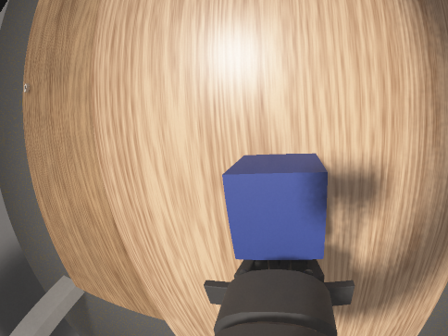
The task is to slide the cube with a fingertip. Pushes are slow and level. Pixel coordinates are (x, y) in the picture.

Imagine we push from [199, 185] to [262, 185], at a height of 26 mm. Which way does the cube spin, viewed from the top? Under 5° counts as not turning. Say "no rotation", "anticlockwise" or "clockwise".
clockwise

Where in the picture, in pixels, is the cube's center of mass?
[279, 201]

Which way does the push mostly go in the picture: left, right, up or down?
right
